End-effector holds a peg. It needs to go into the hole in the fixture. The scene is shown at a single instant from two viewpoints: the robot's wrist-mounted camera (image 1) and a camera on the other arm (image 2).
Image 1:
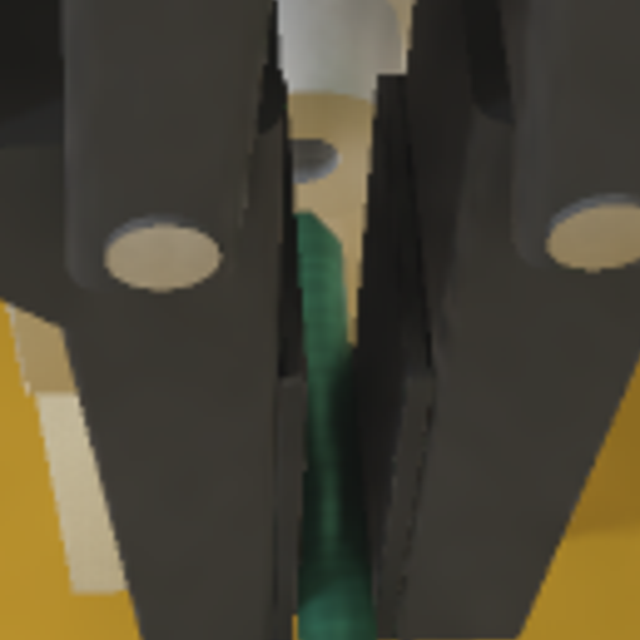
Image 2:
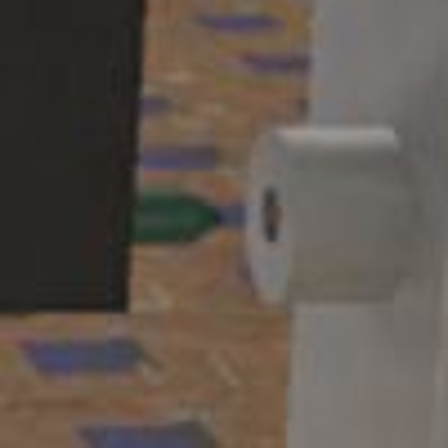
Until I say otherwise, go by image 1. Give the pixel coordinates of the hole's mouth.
(301, 160)
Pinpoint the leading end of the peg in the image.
(304, 215)
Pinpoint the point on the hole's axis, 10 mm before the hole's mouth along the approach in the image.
(311, 287)
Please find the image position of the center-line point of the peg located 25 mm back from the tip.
(331, 559)
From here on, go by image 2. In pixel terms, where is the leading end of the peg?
(221, 218)
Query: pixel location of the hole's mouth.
(270, 216)
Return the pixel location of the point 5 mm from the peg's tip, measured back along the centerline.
(163, 218)
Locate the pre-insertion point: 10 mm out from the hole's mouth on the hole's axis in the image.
(155, 216)
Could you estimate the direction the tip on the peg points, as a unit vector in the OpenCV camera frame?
[0.95, -0.05, 0.32]
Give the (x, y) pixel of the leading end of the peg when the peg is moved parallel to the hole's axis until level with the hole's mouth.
(270, 218)
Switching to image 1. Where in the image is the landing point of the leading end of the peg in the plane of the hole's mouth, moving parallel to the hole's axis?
(300, 162)
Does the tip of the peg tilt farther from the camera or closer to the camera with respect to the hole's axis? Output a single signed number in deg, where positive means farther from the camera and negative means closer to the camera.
0.1
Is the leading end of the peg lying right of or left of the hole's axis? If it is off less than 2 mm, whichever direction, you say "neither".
neither
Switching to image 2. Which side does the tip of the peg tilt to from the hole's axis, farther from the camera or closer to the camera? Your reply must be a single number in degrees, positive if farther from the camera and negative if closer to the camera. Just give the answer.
0.1
